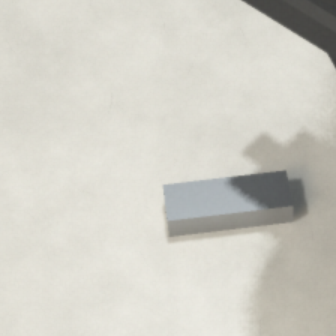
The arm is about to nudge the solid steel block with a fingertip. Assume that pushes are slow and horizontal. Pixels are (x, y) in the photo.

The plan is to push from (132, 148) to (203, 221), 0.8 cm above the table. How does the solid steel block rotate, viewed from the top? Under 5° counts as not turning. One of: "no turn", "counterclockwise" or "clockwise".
counterclockwise
